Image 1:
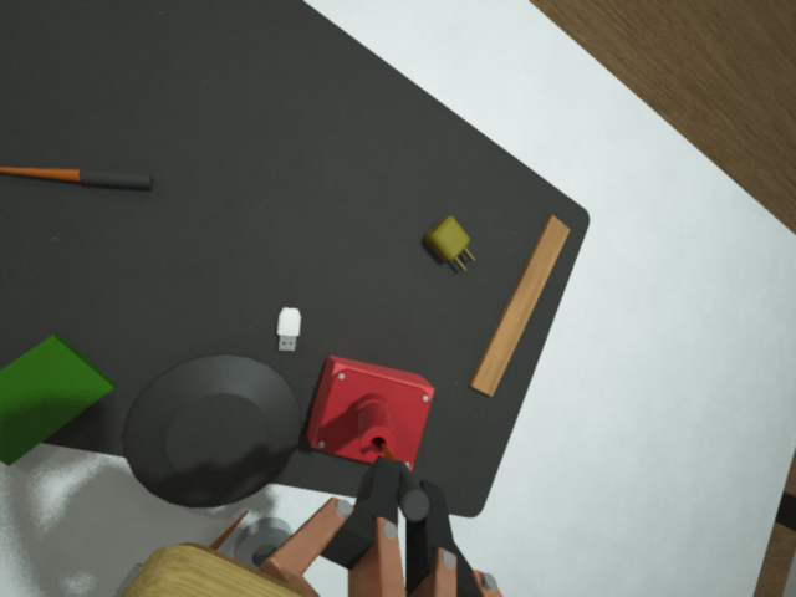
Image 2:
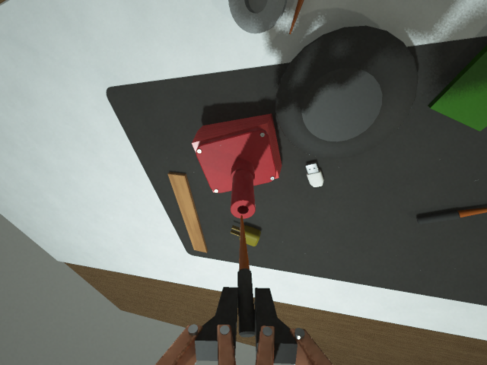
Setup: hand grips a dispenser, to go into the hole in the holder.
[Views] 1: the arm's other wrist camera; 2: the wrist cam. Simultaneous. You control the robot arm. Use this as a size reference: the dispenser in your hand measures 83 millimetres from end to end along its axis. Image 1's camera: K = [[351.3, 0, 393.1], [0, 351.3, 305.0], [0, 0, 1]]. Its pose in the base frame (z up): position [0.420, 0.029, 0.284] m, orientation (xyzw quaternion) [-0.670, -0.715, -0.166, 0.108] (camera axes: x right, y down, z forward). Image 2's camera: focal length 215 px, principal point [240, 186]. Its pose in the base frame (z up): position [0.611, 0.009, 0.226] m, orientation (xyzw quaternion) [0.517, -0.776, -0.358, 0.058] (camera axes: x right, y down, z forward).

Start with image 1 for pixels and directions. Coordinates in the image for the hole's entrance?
[378, 444]
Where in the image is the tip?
[382, 444]
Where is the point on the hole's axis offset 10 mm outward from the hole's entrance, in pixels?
[379, 452]
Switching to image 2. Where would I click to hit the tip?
[241, 215]
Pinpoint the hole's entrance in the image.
[242, 209]
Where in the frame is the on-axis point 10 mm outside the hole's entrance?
[243, 218]
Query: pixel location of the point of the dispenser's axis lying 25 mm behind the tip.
[242, 242]
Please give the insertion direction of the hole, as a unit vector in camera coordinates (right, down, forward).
[0.00, -0.58, 0.82]
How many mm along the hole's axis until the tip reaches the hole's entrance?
4.4 mm
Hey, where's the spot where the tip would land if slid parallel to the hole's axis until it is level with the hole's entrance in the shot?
[241, 212]
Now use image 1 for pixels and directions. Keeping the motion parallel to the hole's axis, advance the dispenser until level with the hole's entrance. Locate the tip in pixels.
[382, 441]
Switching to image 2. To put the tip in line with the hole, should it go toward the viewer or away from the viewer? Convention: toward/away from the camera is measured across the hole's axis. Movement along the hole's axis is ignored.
Toward
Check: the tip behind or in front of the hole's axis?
Behind
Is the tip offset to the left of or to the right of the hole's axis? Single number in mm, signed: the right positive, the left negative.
-1.1
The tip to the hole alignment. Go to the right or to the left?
Right
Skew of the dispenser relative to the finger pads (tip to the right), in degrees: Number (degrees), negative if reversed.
-4
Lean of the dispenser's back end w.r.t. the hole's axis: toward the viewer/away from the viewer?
Away
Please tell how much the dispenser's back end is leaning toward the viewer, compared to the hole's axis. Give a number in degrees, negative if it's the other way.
-9
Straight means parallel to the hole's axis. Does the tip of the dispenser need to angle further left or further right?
Further right
